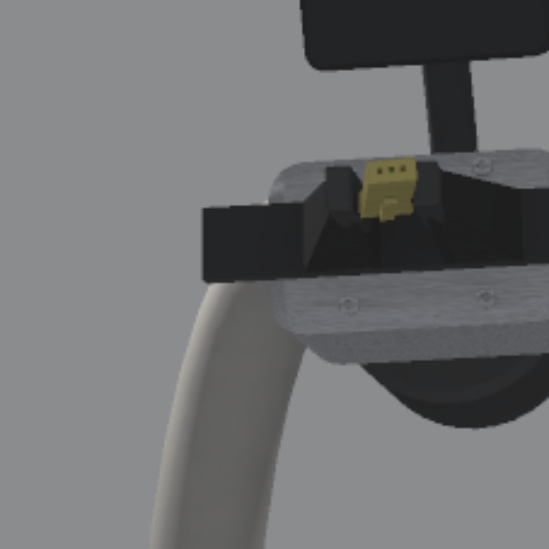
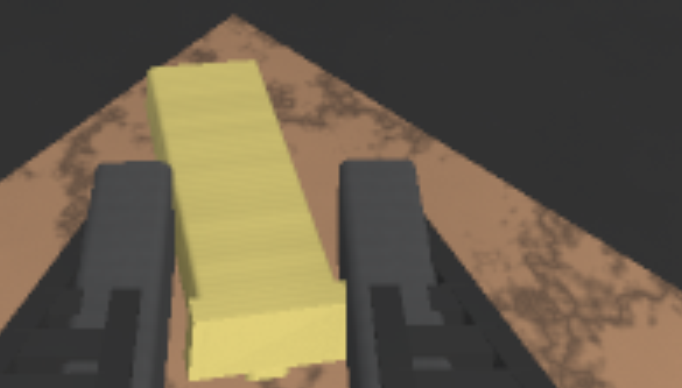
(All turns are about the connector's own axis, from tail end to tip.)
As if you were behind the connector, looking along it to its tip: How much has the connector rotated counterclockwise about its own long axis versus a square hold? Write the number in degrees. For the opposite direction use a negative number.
-6
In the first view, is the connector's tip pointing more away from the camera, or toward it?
toward
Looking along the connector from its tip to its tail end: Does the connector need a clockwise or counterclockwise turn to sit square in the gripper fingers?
clockwise
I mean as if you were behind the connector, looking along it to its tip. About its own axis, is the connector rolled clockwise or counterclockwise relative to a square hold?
clockwise
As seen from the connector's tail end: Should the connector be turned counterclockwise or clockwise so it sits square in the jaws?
counterclockwise
